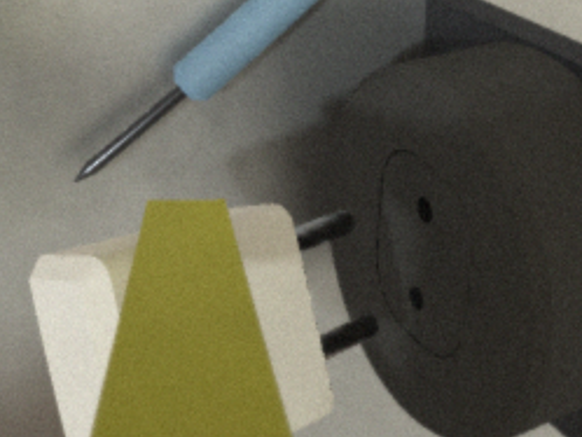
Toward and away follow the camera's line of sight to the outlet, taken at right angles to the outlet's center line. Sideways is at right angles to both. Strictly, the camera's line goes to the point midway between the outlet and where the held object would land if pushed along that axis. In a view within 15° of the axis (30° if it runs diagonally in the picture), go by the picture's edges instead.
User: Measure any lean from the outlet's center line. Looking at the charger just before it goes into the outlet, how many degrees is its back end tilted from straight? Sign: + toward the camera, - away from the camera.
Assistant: +22.1°
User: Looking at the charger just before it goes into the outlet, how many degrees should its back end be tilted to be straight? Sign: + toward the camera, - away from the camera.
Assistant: -22.1°
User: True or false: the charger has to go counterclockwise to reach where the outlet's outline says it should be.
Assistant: False.
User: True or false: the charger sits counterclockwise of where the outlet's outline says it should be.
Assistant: True.
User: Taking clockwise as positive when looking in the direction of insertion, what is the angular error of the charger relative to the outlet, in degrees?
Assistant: -27.6°
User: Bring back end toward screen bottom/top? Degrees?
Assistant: Toward screen top, 7.2°
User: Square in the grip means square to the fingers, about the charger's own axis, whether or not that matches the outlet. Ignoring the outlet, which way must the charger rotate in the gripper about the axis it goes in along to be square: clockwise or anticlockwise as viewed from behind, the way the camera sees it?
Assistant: clockwise
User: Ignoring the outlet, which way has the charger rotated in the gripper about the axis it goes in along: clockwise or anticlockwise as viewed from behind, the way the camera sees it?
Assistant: anticlockwise
